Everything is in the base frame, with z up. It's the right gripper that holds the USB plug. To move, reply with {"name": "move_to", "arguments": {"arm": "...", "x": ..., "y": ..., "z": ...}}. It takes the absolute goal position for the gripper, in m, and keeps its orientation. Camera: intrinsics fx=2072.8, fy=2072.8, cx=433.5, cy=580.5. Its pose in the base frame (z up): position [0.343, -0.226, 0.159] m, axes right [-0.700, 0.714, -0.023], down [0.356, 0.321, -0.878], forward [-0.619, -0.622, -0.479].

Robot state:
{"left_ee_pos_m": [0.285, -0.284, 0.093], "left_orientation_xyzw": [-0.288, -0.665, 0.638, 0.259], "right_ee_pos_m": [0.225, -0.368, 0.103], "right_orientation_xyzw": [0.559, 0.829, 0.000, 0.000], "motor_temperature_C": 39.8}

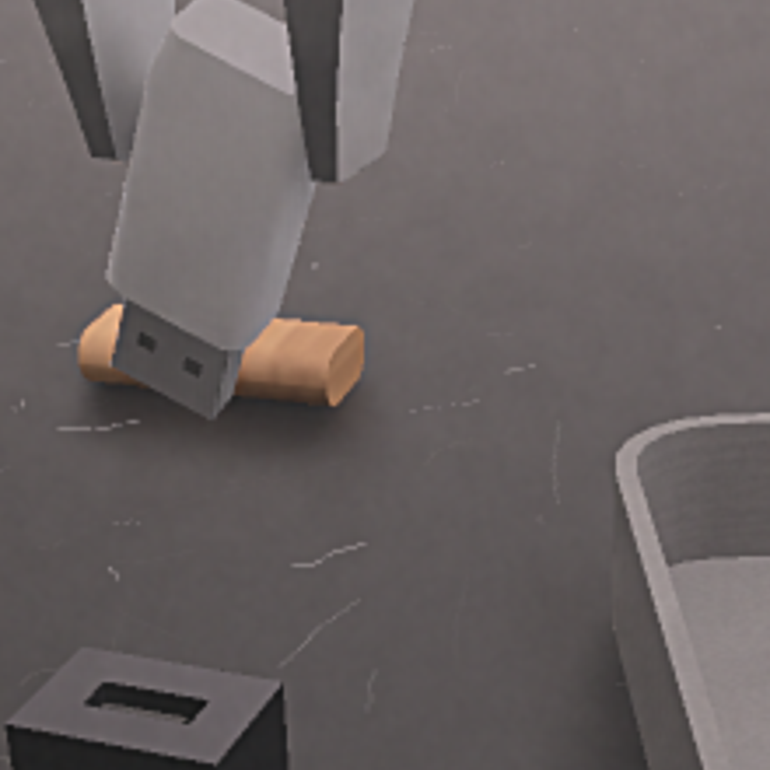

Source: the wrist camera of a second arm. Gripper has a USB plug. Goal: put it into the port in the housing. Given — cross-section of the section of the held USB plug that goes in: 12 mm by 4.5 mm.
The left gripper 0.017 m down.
{"name": "move_to", "arguments": {"arm": "left", "x": 0.285, "y": -0.284, "z": 0.076}}
